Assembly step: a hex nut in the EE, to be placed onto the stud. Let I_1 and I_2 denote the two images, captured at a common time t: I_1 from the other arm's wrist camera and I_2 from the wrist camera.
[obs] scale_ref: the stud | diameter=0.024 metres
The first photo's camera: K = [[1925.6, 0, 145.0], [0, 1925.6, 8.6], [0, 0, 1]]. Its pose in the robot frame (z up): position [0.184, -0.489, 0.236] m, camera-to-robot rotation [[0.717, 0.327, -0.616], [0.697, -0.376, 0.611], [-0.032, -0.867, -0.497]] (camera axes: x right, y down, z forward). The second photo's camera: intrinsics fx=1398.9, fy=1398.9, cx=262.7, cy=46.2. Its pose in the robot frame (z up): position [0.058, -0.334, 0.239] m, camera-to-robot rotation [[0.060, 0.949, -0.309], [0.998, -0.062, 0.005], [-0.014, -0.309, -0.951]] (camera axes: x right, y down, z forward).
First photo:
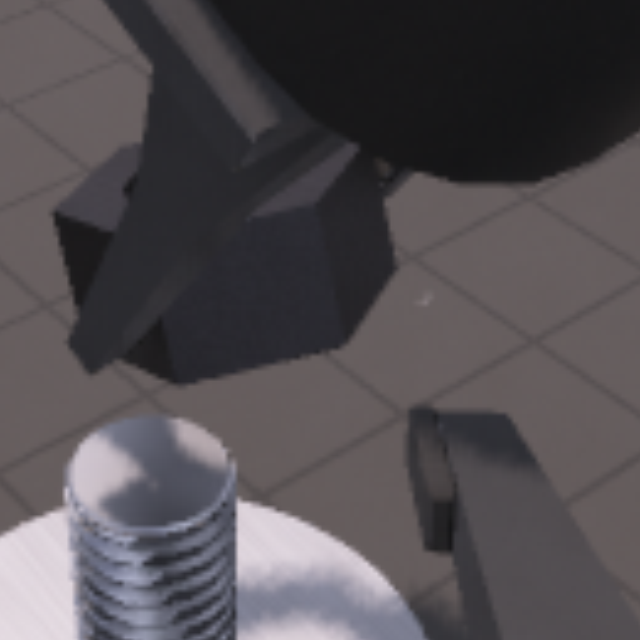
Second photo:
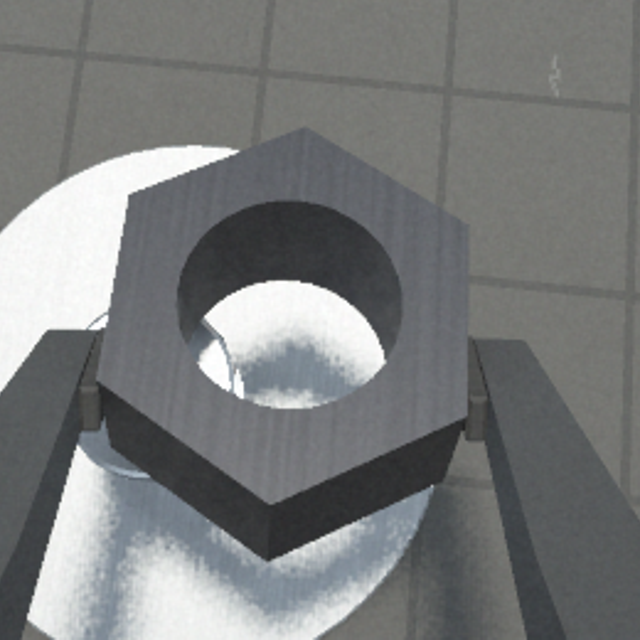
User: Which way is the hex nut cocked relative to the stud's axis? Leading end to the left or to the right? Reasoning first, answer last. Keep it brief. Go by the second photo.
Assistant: Leading end at (284, 373)
20 mm back along its center line: (289, 301)
If it were straight, that would be at (284, 357)
The difference has a component of 5.1 px to the right
At about 9.34 px/mm, that's 5.1 / 9.34 = 0.5 mm
Its back end leans asin(0.5 / 20) = 1° that way, so its leading end points to the left
Answer: left
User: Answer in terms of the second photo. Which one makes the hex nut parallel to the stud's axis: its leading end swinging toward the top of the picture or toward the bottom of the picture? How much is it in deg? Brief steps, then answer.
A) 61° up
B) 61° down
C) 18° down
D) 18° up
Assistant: Leading end at (284, 373)
20 mm back along its center line: (289, 301)
If it were straight, that would be at (284, 357)
The difference has a component of 57.3 px toward the top of the picture
At about 9.47 px/mm, that's 57.3 / 9.47 = 6.1 mm
Its back end leans asin(6.1 / 20) = 18° that way, so its leading end points toward the bottom of the picture
Answer: D
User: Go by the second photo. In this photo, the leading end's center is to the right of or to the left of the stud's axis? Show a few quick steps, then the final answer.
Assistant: Leading end at (284, 373), stud at (147, 386)
Gap along the axis ≈ 17.7 mm
Pushed straight on, it lands at (284, 385)
Its miss has a component of 137.3 px to the right
Scale that way ≈ 7.59 px/mm
Offset = 137.3 / 7.59 = 18.1 mm
Answer: right
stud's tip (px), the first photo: (149, 469)
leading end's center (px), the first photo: (242, 308)
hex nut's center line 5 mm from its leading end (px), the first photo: (234, 275)
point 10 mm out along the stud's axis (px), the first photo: (147, 414)
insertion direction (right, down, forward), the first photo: [0.03, 0.87, 0.50]
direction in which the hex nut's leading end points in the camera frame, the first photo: [0.21, 0.94, 0.26]
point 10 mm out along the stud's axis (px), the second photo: (139, 380)
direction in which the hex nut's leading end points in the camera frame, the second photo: [-0.01, 0.58, 0.81]
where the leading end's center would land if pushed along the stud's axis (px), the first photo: (242, 406)
